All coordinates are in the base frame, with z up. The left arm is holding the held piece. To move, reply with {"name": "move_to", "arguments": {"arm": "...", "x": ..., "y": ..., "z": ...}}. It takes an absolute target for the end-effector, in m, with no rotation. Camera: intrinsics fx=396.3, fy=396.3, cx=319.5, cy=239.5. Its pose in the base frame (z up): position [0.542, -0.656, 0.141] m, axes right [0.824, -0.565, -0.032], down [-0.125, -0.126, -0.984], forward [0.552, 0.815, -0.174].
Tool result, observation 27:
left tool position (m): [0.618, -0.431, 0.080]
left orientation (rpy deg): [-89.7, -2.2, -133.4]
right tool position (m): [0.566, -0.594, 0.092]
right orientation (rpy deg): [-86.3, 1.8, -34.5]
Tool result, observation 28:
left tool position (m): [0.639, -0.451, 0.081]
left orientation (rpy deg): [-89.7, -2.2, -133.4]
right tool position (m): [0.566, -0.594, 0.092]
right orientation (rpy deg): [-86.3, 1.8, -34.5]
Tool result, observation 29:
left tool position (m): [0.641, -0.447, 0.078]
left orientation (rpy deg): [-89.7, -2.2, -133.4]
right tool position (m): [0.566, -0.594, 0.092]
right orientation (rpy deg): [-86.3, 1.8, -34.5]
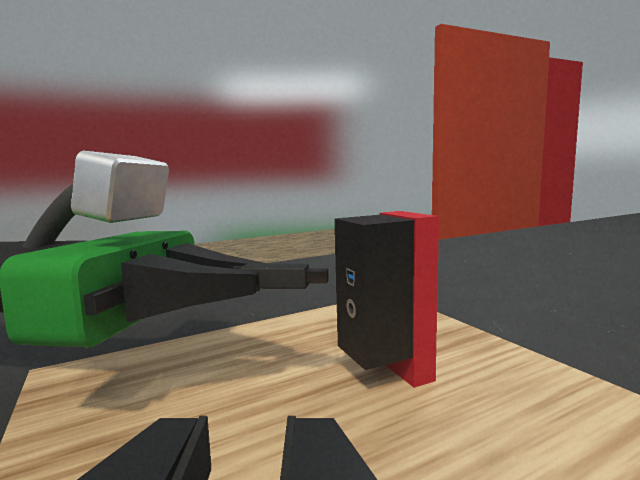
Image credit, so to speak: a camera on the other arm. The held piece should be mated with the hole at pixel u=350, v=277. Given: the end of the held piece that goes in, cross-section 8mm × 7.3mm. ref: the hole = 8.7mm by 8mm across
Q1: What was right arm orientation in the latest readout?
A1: [-86.3, 1.8, -34.5]
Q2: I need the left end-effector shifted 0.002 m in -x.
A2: {"name": "move_to", "arguments": {"arm": "left", "x": 0.639, "y": -0.447, "z": 0.078}}
